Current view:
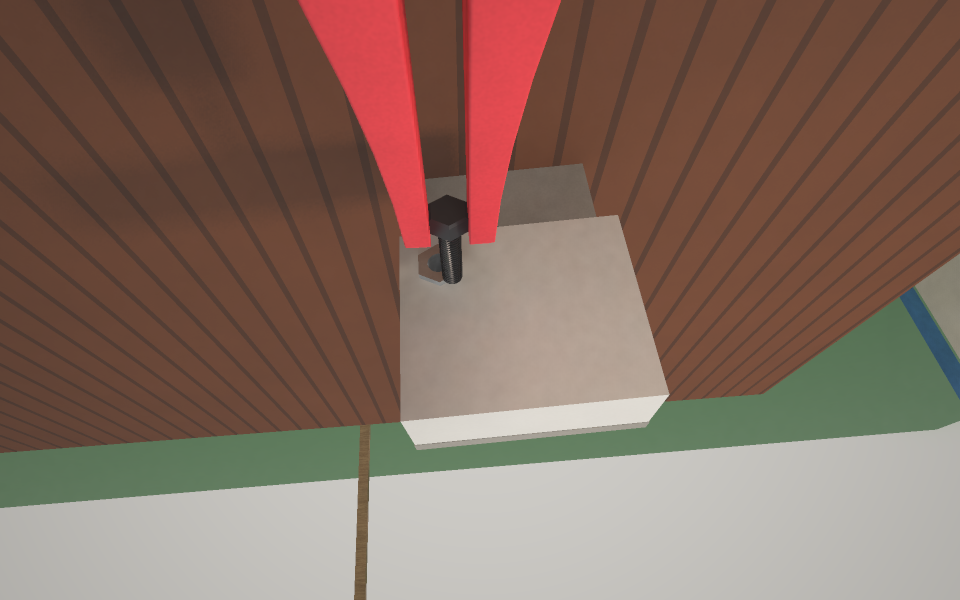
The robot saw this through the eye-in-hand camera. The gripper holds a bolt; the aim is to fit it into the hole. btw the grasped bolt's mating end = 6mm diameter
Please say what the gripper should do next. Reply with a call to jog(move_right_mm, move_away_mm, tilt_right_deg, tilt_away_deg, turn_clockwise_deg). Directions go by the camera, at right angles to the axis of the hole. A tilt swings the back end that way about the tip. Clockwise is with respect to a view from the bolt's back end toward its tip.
jog(-3.2, 5.8, -3, 2, 0)
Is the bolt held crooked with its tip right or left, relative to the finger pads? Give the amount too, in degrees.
0°
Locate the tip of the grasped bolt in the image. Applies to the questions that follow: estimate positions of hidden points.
[452, 275]
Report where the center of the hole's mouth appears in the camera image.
[438, 262]
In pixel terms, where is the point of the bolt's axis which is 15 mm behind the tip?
[450, 245]
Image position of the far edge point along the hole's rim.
[437, 253]
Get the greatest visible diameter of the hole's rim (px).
22
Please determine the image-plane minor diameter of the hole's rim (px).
18
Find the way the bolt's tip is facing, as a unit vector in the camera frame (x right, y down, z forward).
[-0.01, 0.49, 0.87]
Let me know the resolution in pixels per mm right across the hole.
3.4
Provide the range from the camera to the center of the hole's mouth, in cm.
15.0 cm
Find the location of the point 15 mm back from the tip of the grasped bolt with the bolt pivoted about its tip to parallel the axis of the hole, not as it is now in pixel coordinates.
[446, 244]
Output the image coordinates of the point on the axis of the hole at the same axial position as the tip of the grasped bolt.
[438, 261]
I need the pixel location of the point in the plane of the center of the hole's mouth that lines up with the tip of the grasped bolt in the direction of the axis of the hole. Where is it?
[452, 276]
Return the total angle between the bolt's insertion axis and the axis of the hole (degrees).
4
